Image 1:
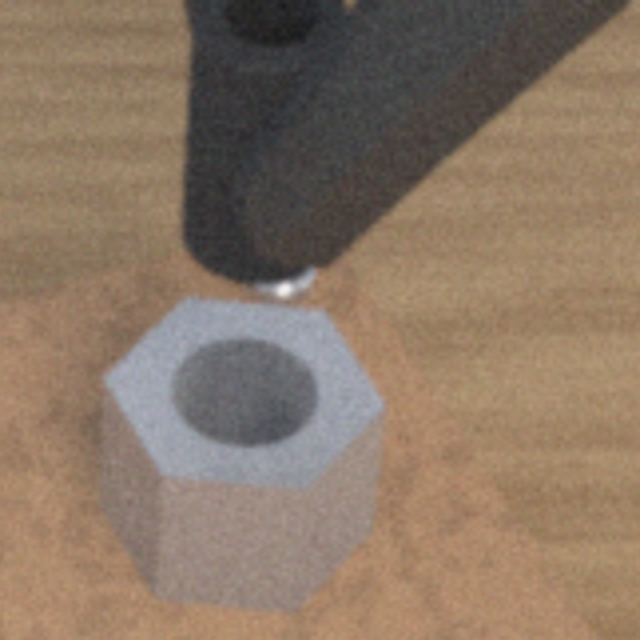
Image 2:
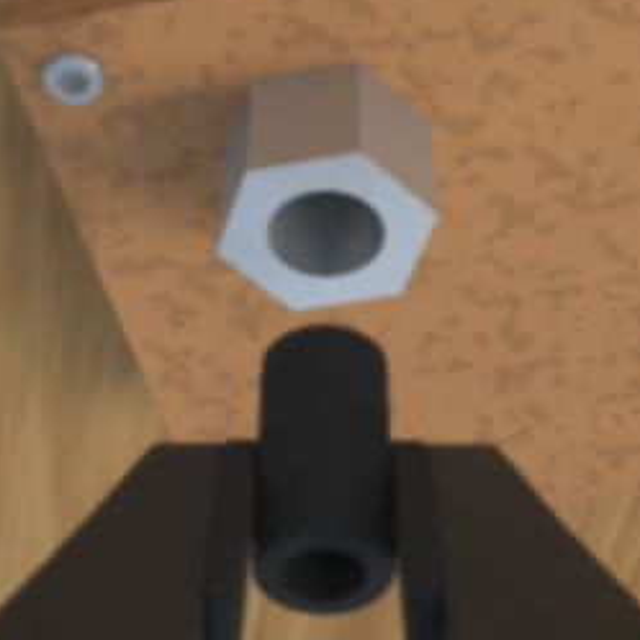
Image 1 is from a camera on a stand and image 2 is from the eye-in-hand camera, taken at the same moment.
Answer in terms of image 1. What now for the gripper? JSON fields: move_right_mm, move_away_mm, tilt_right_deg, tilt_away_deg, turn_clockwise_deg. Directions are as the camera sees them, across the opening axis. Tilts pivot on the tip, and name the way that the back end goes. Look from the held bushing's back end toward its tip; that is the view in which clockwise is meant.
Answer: {"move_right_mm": 0.0, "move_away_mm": -0.1, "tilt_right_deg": 0, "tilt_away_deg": 0, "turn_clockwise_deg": 0}
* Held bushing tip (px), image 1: [256, 231]
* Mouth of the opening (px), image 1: [244, 392]
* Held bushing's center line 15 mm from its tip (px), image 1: [268, 52]
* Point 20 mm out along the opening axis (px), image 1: [261, 167]
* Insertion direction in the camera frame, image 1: [-0.03, 0.57, 0.82]
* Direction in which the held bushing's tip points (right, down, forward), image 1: [-0.03, 0.56, 0.82]
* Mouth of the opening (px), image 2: [325, 234]
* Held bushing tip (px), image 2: [324, 368]
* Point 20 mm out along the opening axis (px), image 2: [324, 425]
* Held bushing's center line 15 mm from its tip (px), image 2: [324, 536]
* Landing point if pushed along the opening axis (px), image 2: [325, 234]
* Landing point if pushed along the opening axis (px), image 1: [244, 391]
